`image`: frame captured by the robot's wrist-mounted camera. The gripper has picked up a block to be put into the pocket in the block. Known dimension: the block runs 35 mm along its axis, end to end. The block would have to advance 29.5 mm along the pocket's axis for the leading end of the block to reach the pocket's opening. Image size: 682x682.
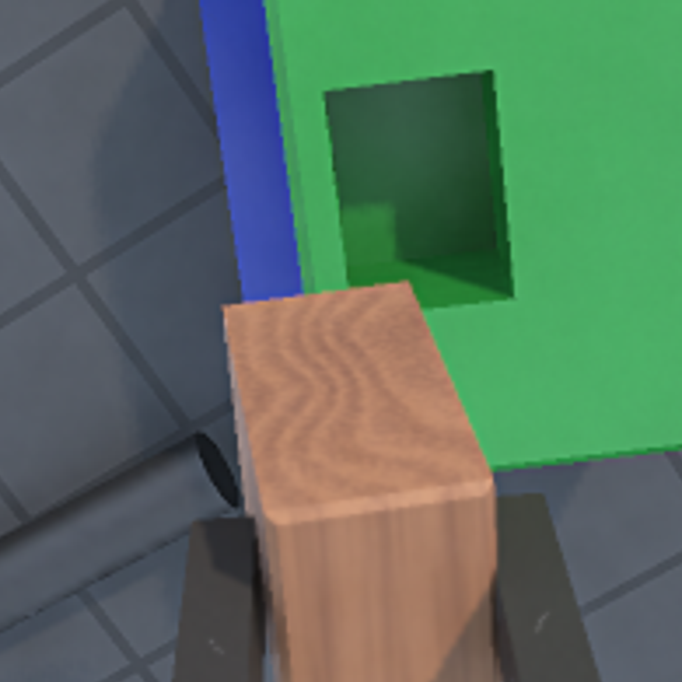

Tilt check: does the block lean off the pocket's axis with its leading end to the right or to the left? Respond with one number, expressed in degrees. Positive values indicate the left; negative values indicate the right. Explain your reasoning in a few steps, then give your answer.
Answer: Leading end at (324, 407)
30 mm back along its center line: (379, 597)
If it were straight, that would be at (331, 563)
The difference has a component of 42.8 px to the right
At about 12.52 px/mm, that's 42.8 / 12.52 = 3.4 mm
Its tail end leans asin(3.4 / 30) = 7° that way, so its leading end points to the left
Answer: +7
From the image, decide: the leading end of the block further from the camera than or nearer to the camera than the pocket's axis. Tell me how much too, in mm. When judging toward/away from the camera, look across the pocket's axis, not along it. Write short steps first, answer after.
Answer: Leading end at (324, 407), pocket at (421, 197)
Gap along the axis ≈ 29.5 mm
Pushed straight in, it lands at (320, 299)
Its miss has a component of 88.6 px further from the camera
Scale that way ≈ 8.44 px/mm
Offset = 88.6 / 8.44 = 10.5 mm
Answer: 10.5 mm further
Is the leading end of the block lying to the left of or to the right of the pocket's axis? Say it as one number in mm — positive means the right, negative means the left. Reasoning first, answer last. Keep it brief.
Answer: Leading end at (324, 407), pocket at (421, 197)
Gap along the axis ≈ 29.5 mm
Pushed straight in, it lands at (320, 299)
Its miss has a component of 112.8 px to the left
Scale that way ≈ 8.94 px/mm
Offset = 112.8 / 8.94 = 12.6 mm
Answer: -12.6
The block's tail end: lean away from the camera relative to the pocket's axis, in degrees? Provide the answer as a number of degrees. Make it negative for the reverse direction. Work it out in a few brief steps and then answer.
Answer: If it were straight, the block would be seen about 24° from end-on
It's seen about 32° from end-on
Its tail end leans 32 - 24 = 8° further from the camera, so its leading end points nearer to the camera
Answer: +8
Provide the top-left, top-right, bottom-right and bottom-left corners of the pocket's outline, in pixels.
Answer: (323, 91), (493, 69), (515, 299), (351, 318)
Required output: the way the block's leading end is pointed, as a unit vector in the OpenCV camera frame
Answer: [-0.12, -0.42, 0.90]
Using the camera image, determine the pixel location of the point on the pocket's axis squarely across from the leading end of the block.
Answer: (443, 289)
